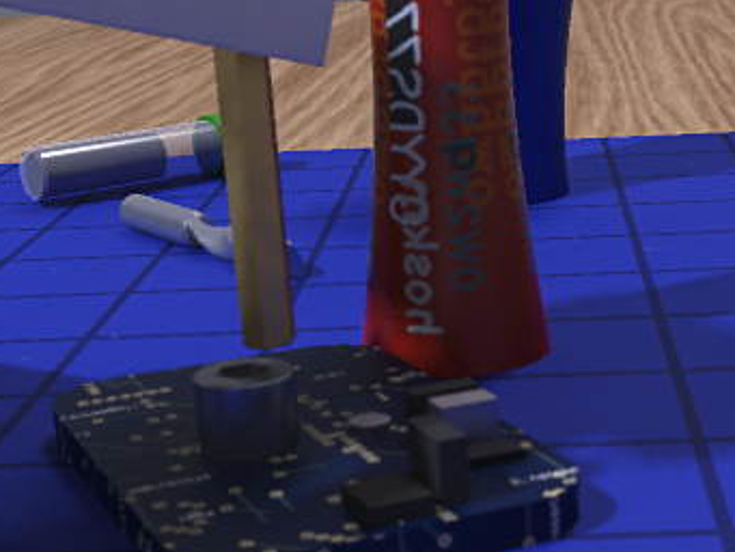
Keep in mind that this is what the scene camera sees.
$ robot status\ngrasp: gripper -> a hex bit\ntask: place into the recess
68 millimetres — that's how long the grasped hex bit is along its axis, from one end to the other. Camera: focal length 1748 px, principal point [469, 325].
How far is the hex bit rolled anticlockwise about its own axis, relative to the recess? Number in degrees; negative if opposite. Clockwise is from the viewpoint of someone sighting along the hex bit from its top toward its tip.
3
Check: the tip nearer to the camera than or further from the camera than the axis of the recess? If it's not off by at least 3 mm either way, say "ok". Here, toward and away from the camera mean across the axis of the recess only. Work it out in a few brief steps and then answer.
Tip at [270, 344], recess at [243, 370]
Gap along the axis ≈ 2.0 mm
Pushed straight in, it lands at [271, 360]
Its miss has a component of 8.4 px further from the camera
Scale that way ≈ 2.17 px/mm
Offset = 8.4 / 2.17 = 3.9 mm
Answer: Further
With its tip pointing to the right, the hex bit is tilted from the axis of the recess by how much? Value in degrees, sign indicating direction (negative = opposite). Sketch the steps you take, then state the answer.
Tip at [270, 344]
30 mm back along its center line: [246, 106]
If it were straight, that would be at [251, 107]
The difference has a component of 4.6 px to the left
At about 8.22 px/mm, that's 4.6 / 8.22 = 0.6 mm
Its top leans asin(0.6 / 30) = 1° that way, so its tip points to the right
Answer: 1
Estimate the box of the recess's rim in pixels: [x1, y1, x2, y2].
[215, 362, 271, 379]
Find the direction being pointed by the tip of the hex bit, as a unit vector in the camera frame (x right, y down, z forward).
[0.07, 0.98, 0.20]
